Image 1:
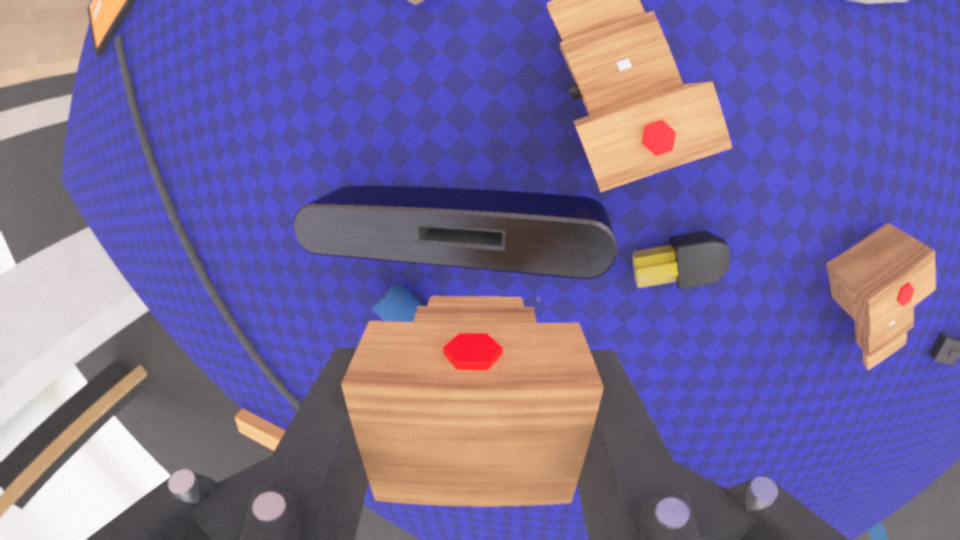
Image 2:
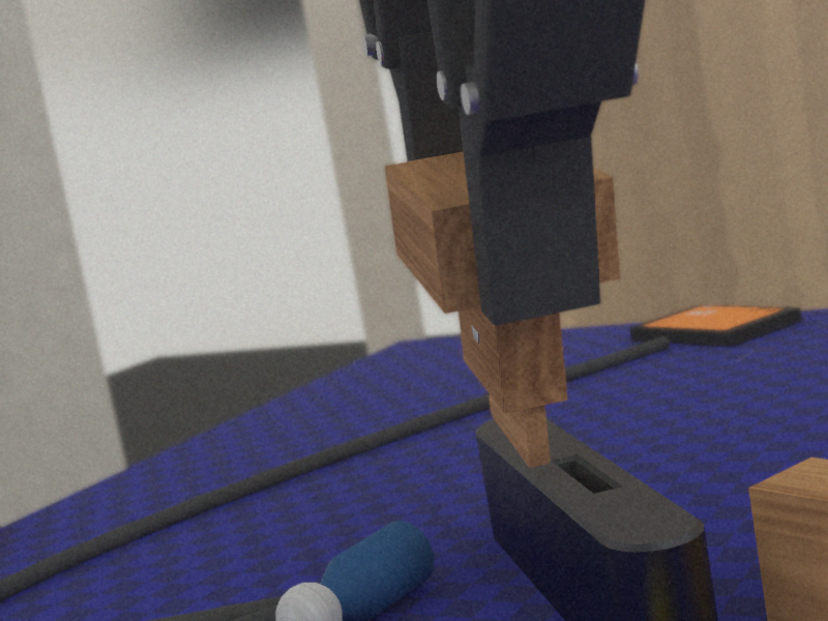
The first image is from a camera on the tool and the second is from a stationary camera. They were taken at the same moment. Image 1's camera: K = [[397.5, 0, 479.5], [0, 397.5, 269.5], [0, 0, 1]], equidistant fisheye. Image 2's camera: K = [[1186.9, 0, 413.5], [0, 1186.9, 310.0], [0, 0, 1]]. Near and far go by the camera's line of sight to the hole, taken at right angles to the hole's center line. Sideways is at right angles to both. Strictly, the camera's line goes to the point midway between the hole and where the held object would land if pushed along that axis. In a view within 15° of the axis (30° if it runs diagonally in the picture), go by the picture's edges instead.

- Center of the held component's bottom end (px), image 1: [475, 302]
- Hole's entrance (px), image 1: [458, 237]
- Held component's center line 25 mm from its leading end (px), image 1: [474, 354]
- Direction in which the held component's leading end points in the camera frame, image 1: [0.00, -0.41, 0.91]
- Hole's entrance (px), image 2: [584, 472]
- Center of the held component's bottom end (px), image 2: [519, 439]
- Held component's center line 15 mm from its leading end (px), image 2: [512, 371]
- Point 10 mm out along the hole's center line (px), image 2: [577, 427]
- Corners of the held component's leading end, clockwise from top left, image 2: [492, 417], [510, 413], [549, 463], [529, 468]
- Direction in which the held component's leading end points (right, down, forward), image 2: [0.13, 0.93, 0.34]
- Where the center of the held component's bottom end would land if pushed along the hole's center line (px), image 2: [529, 498]
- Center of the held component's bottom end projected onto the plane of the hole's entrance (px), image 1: [484, 283]
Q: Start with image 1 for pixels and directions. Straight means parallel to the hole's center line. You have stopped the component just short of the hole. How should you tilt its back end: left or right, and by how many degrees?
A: Left, 10°
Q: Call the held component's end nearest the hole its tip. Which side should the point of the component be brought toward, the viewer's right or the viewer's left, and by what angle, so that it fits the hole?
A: The viewer's right, 10°
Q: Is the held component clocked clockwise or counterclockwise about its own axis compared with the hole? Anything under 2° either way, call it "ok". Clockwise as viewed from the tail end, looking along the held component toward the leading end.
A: ok
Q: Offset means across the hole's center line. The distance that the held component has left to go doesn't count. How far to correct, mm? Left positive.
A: 14 mm
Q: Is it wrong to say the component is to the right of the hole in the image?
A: No
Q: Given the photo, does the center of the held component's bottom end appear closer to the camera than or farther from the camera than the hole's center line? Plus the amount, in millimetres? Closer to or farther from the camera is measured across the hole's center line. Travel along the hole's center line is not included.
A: 9 mm farther
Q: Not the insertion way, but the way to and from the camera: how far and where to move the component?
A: 9 mm closer to the camera
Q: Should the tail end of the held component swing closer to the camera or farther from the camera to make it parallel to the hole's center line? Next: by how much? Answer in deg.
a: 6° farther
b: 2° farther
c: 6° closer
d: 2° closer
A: a
